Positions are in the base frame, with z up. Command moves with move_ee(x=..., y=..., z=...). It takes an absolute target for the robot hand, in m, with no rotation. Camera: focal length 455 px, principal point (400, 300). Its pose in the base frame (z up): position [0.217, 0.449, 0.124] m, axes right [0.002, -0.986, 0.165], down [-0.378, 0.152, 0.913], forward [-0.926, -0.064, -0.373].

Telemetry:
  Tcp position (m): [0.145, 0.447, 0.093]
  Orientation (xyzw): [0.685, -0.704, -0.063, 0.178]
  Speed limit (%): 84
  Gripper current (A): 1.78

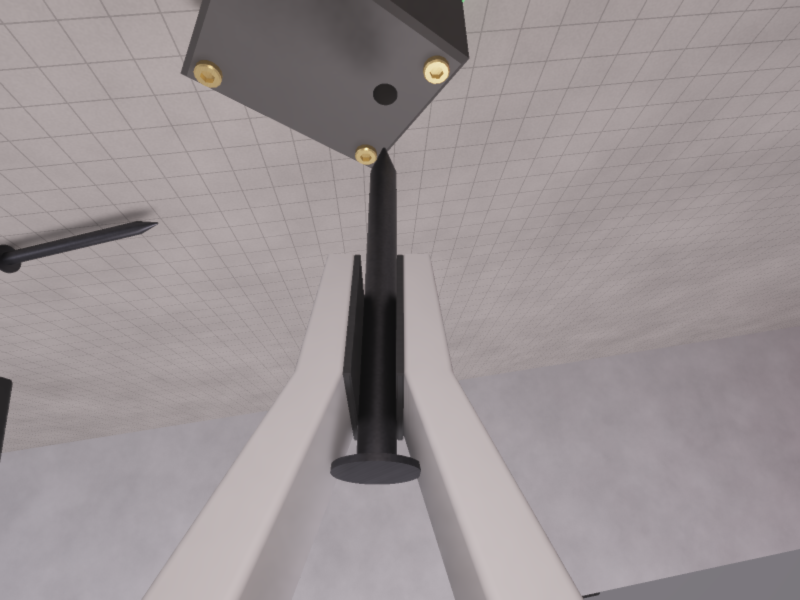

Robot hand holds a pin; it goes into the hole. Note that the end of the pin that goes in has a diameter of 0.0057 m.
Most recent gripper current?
1.78 A
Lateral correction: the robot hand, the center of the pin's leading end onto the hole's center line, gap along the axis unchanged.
move_ee(x=0.144, y=0.447, z=0.093)
